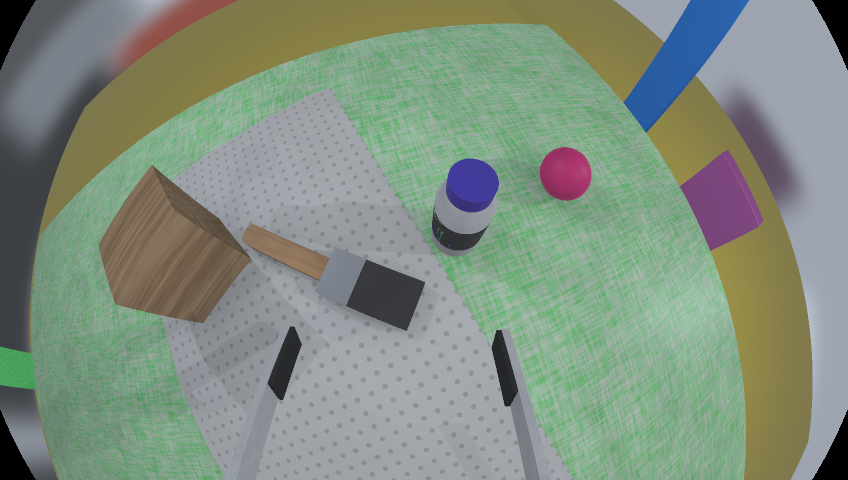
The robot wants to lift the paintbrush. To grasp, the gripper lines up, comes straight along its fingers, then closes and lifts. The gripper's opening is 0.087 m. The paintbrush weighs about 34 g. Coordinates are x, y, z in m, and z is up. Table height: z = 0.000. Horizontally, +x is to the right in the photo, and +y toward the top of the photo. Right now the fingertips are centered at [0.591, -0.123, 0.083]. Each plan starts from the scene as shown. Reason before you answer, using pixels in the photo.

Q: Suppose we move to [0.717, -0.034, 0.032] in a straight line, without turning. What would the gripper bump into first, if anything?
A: Path of the gripper's tip: [393, 340] to [569, 209]
Height above the table: 0.083 m to 0.032 m
After 0.107 m, a finger hits the bottle at [464, 229].
Answer: The bottle

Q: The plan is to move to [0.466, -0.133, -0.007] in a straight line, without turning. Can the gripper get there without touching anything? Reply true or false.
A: Path of the gripper's tip: [393, 340] to [252, 339]
Height above the table: 0.083 m to -0.007 m
After 0.136 m, a finger hits the table at [218, 337].
Answer: false
